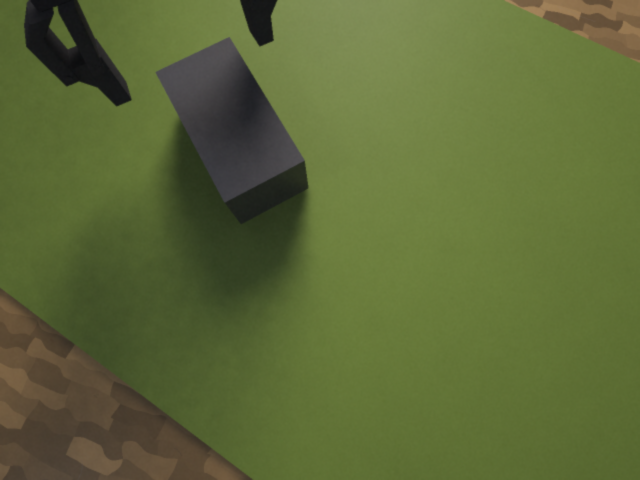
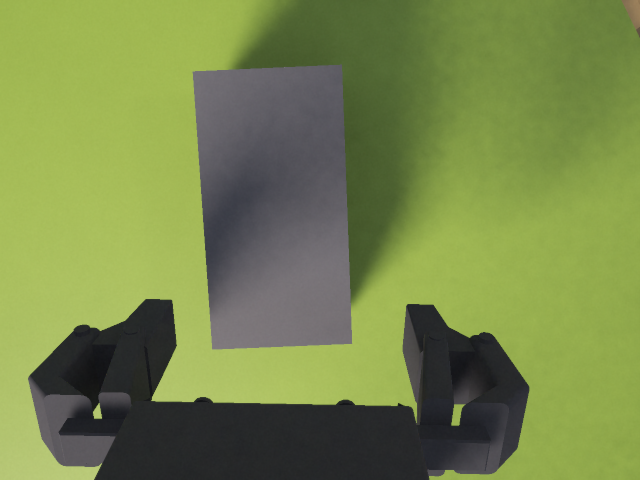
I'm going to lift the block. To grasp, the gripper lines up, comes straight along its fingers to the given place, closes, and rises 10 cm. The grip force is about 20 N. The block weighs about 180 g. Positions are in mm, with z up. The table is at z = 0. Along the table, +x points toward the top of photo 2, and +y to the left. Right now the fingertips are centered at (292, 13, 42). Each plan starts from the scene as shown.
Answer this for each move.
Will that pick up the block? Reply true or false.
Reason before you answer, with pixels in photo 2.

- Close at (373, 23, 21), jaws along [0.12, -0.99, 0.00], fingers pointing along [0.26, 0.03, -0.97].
Open fingertips: (158, 111) and (372, 84)
Their height above the table: 21 mm
Way in: clear.
The fingers overlap it by 23 mm from their tips.
Width at the pads: 50 mm
Once gripped, the pads press on it head-on.
Weight: about 180 g
Center of mass: (279, 208)
The pads can hold that.
Answer: true

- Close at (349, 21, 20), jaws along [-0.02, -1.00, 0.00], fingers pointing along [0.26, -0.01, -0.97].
Open fingertips: (166, 161) and (378, 165)
Their height above the table: 20 mm
Way in: clear.
The fingers overlap it by 24 mm from their tips.
Width at the pads: 51 mm
Once gripped, the pads press on it head-on.
Weight: about 180 g
Center of mass: (279, 208)
The pads can hold that.
Answer: true

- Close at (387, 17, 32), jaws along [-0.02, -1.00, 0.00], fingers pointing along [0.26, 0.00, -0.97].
Open fingertips: (162, 50) and (394, 53)
Their height above the table: 32 mm
Way in: clear.
The fingers overlap it by 11 mm from their tips.
Width at the pads: 49 mm
Once gripped, the pads press on it head-on.
Weight: about 180 g
Center of mass: (279, 208)
The pads can hold that.
Answer: true
